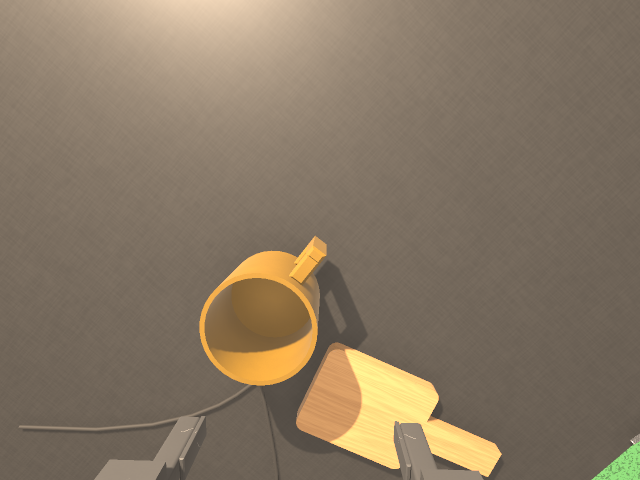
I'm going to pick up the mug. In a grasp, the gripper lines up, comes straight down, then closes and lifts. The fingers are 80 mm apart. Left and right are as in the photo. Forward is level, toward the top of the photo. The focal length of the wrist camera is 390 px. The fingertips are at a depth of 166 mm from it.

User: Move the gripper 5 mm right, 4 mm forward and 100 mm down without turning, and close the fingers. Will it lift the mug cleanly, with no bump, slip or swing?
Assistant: No
